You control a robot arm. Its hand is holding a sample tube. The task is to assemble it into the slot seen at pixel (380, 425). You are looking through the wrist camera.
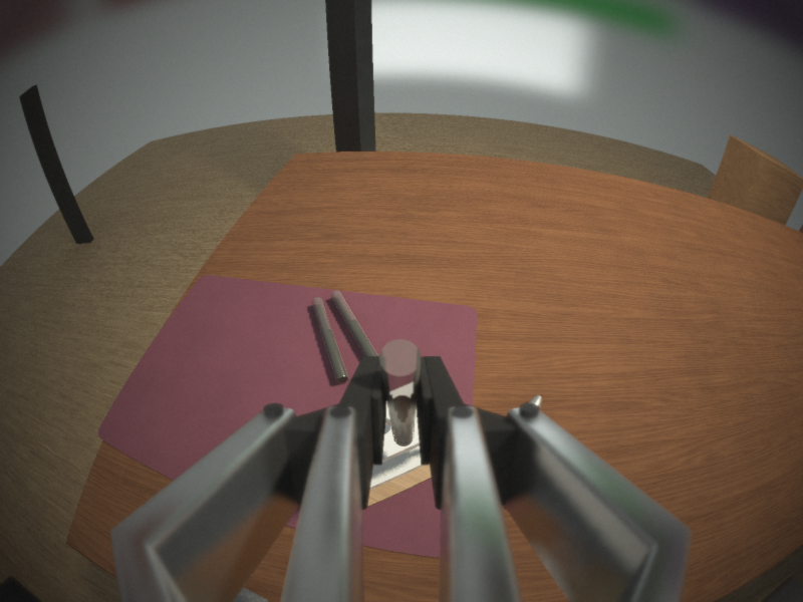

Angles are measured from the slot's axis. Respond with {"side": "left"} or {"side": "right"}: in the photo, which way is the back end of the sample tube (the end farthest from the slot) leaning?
{"side": "left"}
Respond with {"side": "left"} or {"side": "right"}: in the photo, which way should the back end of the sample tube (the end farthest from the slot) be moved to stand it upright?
{"side": "right"}
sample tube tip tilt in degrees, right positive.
1.5
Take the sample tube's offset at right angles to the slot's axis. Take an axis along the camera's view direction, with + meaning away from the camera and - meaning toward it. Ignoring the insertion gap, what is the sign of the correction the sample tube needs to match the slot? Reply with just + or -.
+
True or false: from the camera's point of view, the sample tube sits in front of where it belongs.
True
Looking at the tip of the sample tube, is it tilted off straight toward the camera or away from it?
Away
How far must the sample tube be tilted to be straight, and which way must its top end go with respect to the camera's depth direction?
11.2 degrees, top end away from the camera
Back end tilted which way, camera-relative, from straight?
Toward the camera.
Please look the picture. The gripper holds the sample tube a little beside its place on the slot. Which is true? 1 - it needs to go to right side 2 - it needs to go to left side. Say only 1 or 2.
2
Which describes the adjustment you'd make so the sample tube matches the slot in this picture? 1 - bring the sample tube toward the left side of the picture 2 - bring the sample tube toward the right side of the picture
1
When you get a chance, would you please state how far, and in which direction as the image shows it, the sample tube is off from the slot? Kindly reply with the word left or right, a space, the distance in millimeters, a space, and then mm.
right 12.1 mm
